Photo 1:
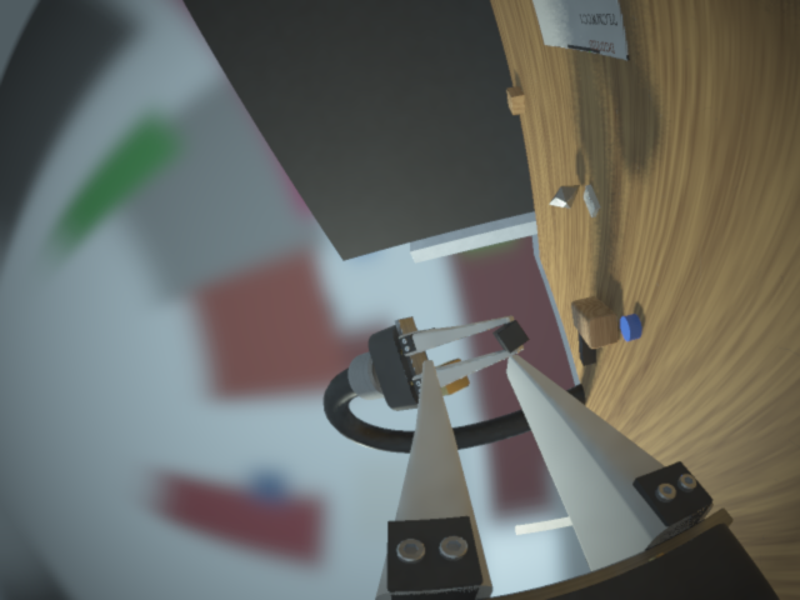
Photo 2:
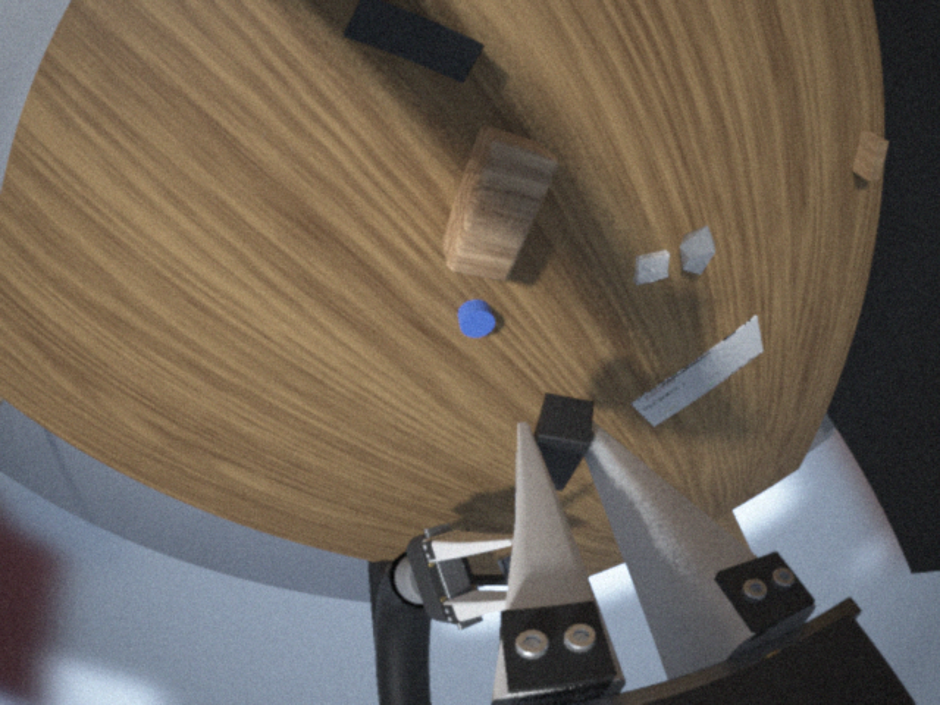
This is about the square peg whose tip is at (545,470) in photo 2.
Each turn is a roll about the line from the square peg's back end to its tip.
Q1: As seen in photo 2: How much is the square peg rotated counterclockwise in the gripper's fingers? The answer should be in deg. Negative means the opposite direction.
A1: -15
